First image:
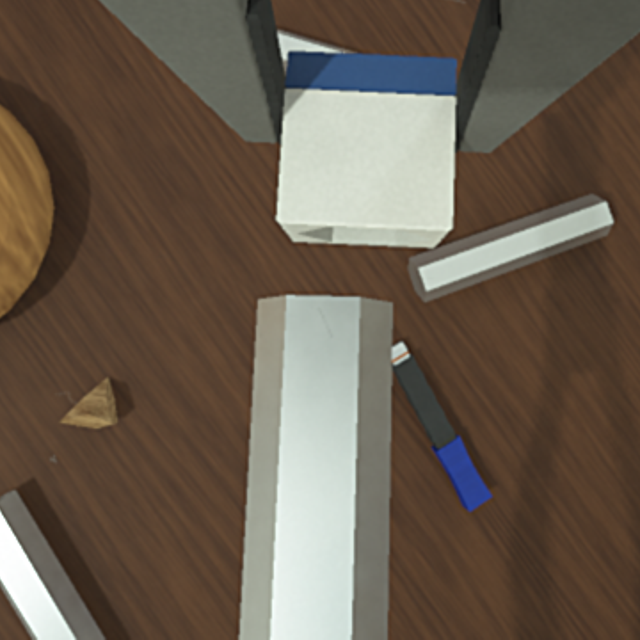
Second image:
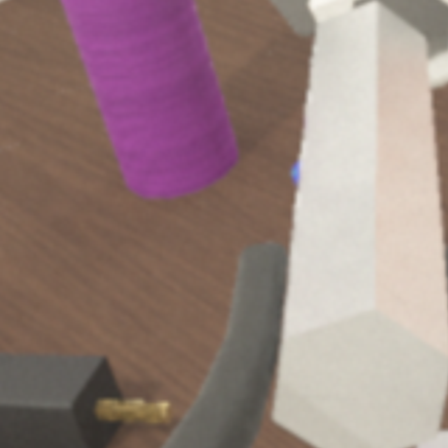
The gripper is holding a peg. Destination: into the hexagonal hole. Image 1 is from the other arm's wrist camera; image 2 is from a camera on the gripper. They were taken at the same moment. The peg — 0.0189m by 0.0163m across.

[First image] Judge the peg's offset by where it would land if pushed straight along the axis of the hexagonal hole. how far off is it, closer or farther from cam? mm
closer, 2.4 mm
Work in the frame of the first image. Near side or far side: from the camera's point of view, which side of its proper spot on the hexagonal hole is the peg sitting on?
Near side
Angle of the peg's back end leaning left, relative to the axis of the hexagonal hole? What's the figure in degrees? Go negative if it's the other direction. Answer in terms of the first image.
-1
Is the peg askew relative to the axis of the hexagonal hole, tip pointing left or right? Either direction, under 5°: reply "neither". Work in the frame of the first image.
neither
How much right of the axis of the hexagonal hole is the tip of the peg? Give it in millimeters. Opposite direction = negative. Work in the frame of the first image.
-5.0
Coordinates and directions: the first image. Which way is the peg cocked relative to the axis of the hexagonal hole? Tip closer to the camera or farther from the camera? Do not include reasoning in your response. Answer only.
Farther
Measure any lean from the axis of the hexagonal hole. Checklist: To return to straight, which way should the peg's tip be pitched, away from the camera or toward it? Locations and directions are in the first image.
The tip should be pitched 2° toward the camera.
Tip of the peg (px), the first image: (325, 301)
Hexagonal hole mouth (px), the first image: (364, 236)
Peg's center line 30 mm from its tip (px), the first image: (317, 530)
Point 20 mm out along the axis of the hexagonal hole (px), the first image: (357, 377)
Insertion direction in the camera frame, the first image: [0.04, -0.99, 0.16]
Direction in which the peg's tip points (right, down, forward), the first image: [0.02, -0.98, 0.20]
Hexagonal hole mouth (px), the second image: (403, 36)
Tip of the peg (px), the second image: (367, 59)
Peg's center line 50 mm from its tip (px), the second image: (364, 215)
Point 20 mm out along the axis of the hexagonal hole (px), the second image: (405, 91)
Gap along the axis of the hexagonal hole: 9.6 mm
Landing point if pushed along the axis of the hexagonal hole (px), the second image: (368, 34)
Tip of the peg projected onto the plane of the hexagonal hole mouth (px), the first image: (329, 232)
